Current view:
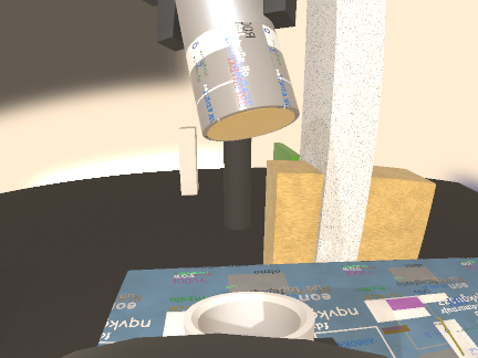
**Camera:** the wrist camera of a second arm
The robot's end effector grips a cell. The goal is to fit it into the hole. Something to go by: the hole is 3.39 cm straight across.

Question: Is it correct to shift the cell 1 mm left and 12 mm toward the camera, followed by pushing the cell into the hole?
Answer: Not yet. Swing the cell's rear end 12.4 degrees right and 6.7 degrees toward the camera, pivoting on its tip. Then make that move, and push it straight in.
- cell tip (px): (251, 125)
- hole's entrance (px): (249, 313)
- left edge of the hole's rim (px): (197, 314)
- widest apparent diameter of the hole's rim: 104 px
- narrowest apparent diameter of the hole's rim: 43 px
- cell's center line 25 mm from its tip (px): (236, 63)
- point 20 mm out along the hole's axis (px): (248, 254)
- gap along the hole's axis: 61 mm
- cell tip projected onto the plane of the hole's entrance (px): (252, 300)
